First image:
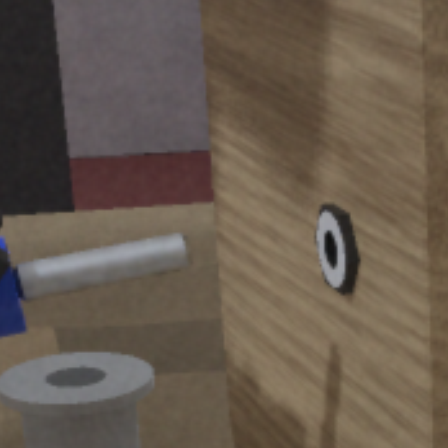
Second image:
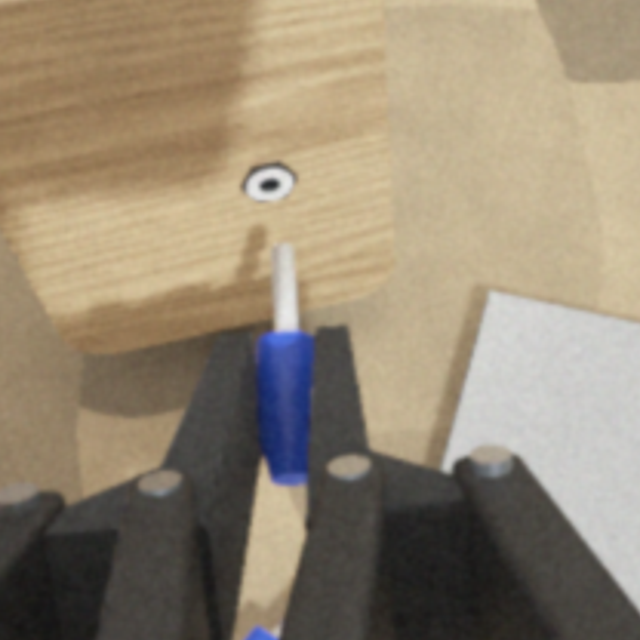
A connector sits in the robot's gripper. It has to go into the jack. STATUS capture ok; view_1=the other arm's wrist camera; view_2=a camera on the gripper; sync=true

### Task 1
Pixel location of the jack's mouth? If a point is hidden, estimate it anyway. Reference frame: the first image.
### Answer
(331, 249)
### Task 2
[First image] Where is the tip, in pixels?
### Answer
(190, 249)
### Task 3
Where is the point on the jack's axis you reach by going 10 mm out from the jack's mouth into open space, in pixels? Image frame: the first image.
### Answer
(243, 260)
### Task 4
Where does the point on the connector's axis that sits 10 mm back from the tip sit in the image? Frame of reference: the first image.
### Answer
(94, 268)
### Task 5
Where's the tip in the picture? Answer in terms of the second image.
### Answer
(282, 247)
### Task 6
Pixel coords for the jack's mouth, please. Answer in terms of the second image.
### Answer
(270, 185)
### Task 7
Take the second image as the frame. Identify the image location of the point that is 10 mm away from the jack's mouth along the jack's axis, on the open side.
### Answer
(280, 227)
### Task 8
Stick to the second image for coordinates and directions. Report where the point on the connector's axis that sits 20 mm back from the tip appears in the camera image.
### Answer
(287, 354)
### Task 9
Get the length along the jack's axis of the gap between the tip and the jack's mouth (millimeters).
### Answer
15.6
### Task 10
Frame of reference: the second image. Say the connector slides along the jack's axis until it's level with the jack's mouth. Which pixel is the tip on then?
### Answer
(266, 179)
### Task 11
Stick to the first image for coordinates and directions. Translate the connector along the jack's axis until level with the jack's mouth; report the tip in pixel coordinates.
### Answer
(329, 232)
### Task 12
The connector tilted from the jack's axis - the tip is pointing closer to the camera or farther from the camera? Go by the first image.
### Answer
closer
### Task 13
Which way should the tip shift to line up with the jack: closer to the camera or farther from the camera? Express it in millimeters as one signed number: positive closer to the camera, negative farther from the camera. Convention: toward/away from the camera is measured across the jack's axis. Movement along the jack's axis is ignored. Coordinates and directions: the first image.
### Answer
-0.1
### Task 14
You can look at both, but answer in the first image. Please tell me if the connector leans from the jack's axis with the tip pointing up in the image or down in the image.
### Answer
up
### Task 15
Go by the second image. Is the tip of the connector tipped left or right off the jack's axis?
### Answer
right
